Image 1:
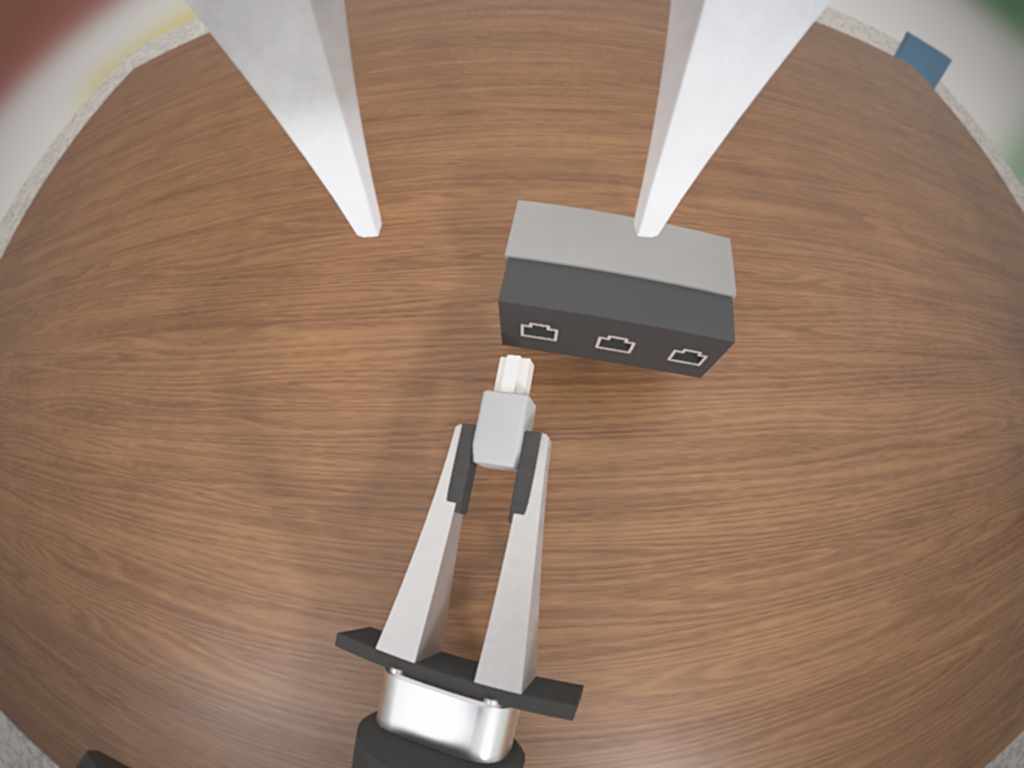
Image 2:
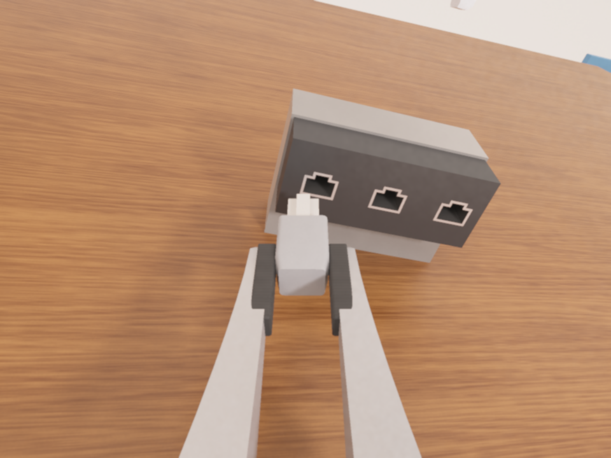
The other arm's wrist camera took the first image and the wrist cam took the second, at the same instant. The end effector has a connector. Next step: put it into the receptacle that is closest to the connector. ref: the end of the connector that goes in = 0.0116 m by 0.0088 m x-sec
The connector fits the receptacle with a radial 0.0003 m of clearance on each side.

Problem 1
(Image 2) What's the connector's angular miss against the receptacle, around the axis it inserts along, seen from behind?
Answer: 14 degrees counterclockwise
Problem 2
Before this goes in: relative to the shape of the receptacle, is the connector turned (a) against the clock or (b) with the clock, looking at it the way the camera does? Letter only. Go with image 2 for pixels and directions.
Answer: a
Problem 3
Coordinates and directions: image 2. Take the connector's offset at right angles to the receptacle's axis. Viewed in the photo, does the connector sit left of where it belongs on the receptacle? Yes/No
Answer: Yes
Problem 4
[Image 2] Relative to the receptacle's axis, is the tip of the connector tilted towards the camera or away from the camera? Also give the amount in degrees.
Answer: 2° towards
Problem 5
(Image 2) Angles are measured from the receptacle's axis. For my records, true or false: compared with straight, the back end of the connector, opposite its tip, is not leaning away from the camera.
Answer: False
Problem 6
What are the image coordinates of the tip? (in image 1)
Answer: (517,360)
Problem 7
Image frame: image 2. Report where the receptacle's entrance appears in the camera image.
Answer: (319,187)
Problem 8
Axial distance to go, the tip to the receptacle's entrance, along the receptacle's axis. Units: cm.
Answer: 1.3 cm
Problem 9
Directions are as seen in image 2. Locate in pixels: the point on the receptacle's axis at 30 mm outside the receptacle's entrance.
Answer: (321,232)
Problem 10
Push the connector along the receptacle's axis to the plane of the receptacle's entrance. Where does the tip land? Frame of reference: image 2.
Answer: (303,187)
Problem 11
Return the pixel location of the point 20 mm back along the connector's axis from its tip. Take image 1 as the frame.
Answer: (508,410)
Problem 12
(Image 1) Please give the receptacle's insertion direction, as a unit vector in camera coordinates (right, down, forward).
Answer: [0.18, -0.92, 0.35]
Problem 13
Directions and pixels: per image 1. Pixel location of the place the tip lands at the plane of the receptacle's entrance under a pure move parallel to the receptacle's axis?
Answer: (523,332)
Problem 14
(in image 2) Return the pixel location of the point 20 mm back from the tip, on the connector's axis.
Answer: (302,238)
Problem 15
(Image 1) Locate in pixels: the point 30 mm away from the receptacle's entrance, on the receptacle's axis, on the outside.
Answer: (526,405)
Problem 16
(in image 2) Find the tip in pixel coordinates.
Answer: (303,205)
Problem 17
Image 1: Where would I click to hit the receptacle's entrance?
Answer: (539,332)
